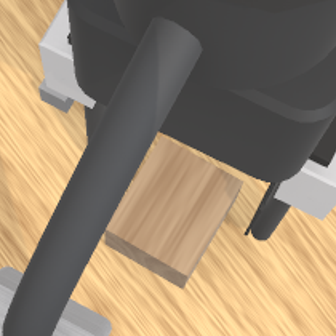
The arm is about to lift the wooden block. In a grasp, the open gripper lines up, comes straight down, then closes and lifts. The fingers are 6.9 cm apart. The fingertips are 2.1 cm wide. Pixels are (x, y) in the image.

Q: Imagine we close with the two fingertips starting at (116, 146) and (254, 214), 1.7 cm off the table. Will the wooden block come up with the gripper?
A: Yes
